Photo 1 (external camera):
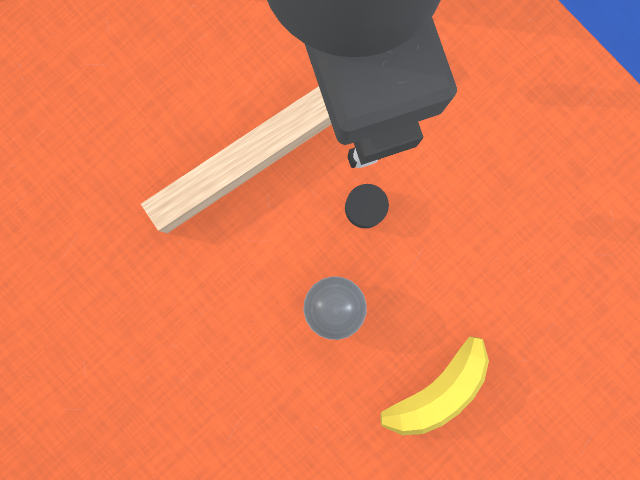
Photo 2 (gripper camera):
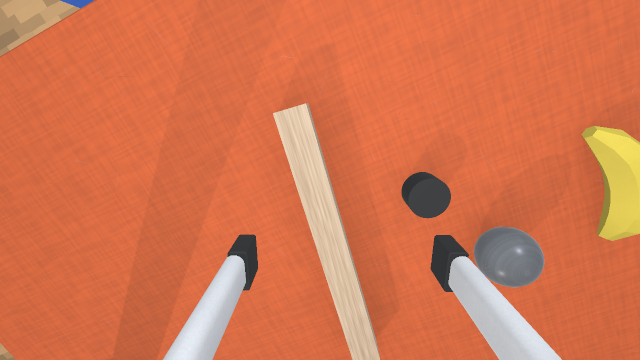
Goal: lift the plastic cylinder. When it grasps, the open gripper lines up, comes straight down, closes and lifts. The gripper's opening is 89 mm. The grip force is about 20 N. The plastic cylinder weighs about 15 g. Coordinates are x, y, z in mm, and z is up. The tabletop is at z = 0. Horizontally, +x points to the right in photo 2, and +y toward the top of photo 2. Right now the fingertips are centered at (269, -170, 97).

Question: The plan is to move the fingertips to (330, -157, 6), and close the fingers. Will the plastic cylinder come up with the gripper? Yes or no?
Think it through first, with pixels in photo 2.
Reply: Open fingertips: (358, 180) and (468, 180)
Their height above the table: 6 mm
Way in: clear.
The fingers overlap it by 15 mm from their tips.
Width at the pads: 31 mm
Once gripped, the pads press on it about 10° from head-on.
Weight: about 15 g
Center of mass: (425, 194), 10 mm horizontally from the middle of where it's gripped
The pads can hold that.
Answer: Yes

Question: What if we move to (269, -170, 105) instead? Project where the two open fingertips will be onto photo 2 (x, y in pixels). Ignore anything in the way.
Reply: (253, 260) and (438, 261)

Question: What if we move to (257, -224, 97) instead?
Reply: (243, 336) and (401, 337)

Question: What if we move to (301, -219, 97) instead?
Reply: (319, 329) and (480, 331)

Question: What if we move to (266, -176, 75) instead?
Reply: (261, 240) and (412, 241)

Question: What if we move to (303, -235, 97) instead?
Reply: (323, 353) and (479, 354)

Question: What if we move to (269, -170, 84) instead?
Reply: (262, 240) and (423, 240)

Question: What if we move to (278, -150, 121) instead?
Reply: (263, 238) and (482, 239)

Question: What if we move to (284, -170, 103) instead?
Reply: (286, 259) and (469, 259)
